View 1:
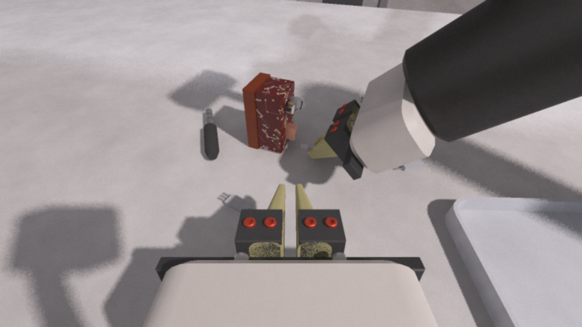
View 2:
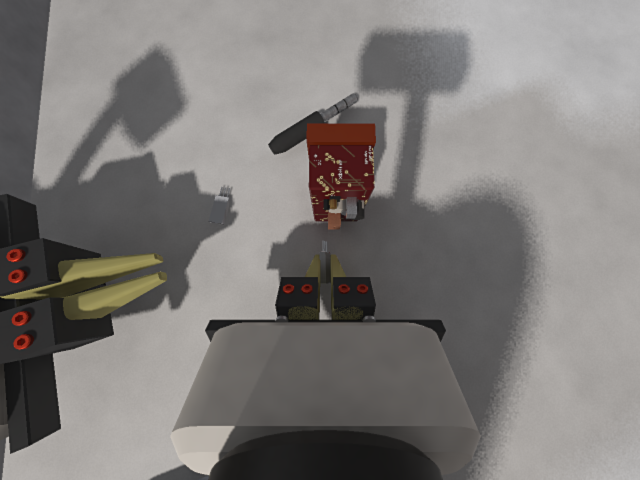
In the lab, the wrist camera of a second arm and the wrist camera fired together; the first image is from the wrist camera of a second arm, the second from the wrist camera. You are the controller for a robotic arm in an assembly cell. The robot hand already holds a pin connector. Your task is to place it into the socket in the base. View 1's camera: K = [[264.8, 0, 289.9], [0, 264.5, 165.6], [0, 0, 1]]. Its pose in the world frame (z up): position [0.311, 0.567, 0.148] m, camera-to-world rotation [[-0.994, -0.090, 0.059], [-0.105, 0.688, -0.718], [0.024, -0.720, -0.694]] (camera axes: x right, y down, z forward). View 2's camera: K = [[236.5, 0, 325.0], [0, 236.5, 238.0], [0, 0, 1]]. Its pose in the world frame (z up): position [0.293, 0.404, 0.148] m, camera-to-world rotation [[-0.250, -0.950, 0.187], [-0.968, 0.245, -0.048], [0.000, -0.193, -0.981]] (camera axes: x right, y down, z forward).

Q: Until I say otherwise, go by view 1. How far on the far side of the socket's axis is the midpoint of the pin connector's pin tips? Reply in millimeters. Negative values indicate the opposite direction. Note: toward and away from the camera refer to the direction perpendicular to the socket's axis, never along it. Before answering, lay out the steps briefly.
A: View 1: tip at x=300, y=145, socket at x=295, y=132
View 2: tip at x=324, y=241, socket at x=334, y=227
Let g be the gap along the axis, d the offset away from view 1's camera, and s the offset downward in view 1
s ≈ 9.3 mm
In view 1 it looks 6.5 mm out along the axis: 0.97 g + 0.25 d - 0.01 s = 6.5
In view 2 it looks -5.6 mm across the axis (right is positive): 0.75 d - 0.66 s = -5.6
Solving: g = 6.6 mm, d = 0.7 mm
Answer: 0.7
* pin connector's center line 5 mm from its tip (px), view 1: x=306, y=147
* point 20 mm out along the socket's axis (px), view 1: x=318, y=138
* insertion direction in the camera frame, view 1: [-0.94, -0.26, 0.24]
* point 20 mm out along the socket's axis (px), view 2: x=334, y=262
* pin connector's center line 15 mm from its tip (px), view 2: x=325, y=266
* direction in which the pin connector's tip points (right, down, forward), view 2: [-0.03, -0.99, 0.16]
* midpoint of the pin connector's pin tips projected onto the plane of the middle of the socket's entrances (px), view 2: x=324, y=230
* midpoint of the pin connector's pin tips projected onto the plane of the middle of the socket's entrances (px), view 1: x=293, y=143
